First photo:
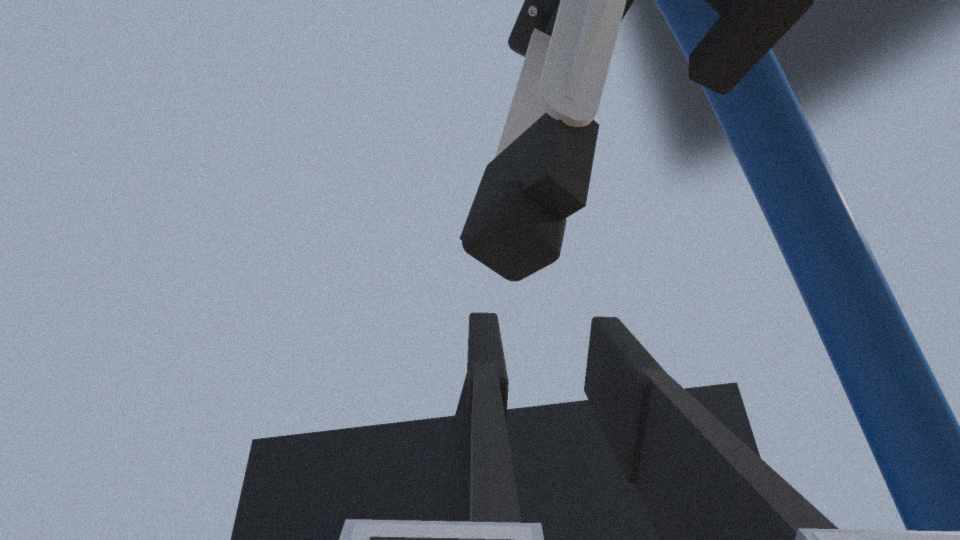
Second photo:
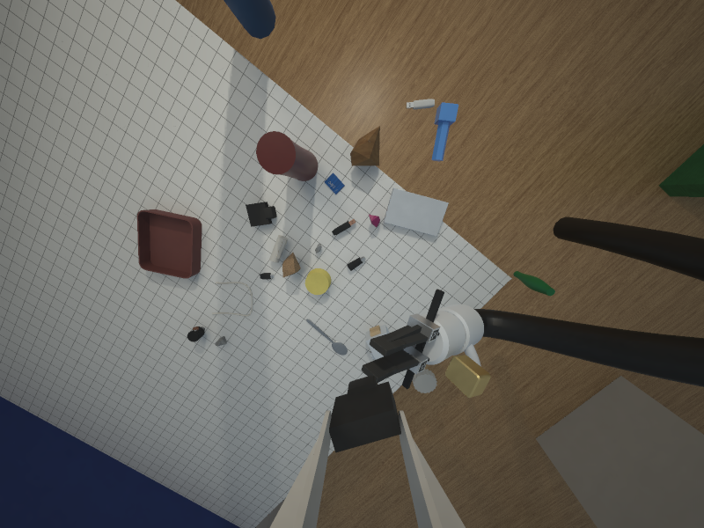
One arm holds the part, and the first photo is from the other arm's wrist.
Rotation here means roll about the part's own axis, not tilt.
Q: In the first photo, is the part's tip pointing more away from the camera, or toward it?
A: toward
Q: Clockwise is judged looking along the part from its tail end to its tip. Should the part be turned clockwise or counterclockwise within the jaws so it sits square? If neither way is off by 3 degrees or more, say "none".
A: clockwise
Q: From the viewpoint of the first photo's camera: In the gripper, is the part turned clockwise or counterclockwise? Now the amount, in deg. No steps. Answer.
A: clockwise, 17 degrees
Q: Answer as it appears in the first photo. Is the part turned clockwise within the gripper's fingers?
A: yes
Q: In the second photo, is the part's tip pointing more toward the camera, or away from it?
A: away
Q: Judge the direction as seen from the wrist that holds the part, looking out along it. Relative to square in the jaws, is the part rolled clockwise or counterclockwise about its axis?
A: counterclockwise
